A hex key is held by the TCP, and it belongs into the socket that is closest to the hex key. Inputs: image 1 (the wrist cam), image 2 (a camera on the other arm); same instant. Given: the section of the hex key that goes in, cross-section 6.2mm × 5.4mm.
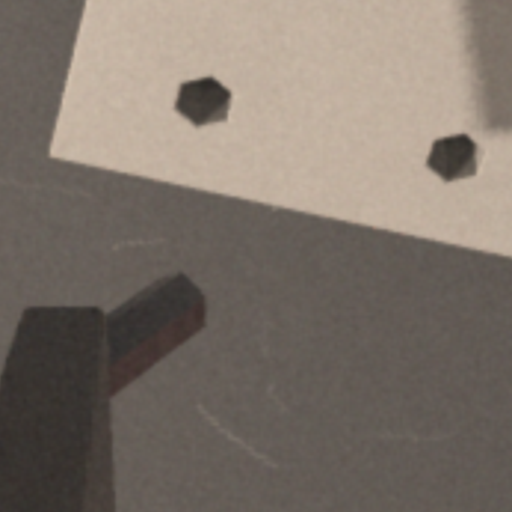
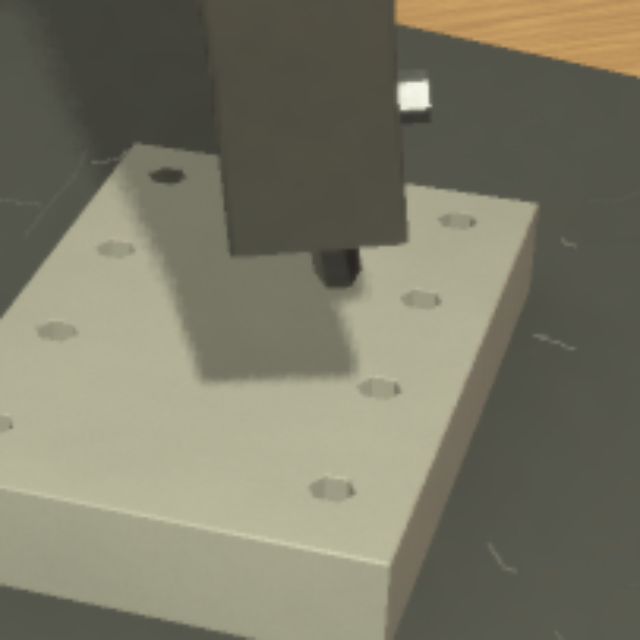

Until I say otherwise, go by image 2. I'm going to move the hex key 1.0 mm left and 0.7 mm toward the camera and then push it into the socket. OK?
Not yet. That move goes the wrong way. Tilt the hex key's back end 7° right and 33° away from the camera, pivoting on its tip. Roll it 16° clockwise, as seen from its back end. Shift the hex key 1.0 mm right and 0.7 mm toward the camera. Then push it straight in.

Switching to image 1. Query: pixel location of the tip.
(184, 300)

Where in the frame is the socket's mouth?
(204, 102)

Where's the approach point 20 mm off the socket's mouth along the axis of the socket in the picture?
(188, 217)

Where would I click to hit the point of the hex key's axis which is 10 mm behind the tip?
(114, 351)

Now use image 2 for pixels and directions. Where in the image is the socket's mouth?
(332, 488)

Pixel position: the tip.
(338, 271)

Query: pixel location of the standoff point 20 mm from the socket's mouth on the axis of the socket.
(340, 363)

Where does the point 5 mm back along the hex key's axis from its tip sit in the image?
(335, 252)

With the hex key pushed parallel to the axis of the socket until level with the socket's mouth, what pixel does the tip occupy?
(325, 484)

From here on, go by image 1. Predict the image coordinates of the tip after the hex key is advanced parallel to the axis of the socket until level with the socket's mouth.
(211, 95)
